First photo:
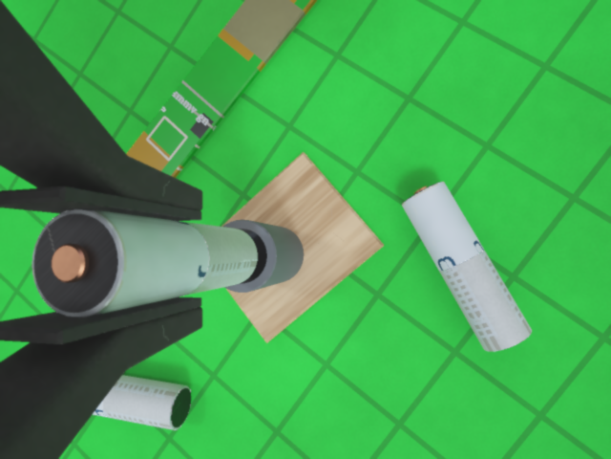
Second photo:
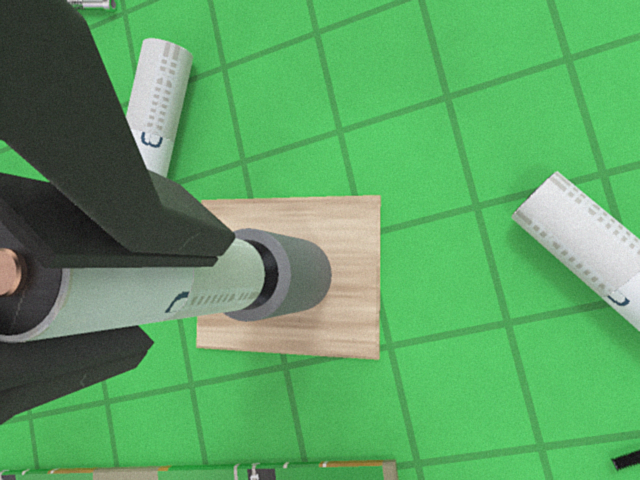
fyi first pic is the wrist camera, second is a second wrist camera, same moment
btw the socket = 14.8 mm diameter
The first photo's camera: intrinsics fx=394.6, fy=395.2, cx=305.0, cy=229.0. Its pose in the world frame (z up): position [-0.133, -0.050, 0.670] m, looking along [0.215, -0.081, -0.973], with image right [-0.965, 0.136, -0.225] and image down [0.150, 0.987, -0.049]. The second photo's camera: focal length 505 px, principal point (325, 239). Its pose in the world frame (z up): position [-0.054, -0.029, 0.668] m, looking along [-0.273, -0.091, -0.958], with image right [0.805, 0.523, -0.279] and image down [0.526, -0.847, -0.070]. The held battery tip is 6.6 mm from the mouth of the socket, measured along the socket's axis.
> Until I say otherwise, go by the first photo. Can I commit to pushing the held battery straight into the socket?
Yes. It's lined up and straight, so slide it straight in.
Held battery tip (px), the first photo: (231, 256)
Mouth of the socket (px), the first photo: (241, 255)
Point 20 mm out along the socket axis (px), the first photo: (206, 257)
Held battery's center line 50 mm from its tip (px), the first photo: (74, 262)
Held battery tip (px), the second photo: (231, 274)
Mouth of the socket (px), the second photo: (246, 274)
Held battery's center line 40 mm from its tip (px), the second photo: (82, 273)
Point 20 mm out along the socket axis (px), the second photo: (196, 274)
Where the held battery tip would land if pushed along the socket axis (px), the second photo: (246, 274)
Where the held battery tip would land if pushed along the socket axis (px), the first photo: (241, 255)
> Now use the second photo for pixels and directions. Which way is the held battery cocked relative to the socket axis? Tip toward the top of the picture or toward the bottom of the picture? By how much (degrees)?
0 degrees
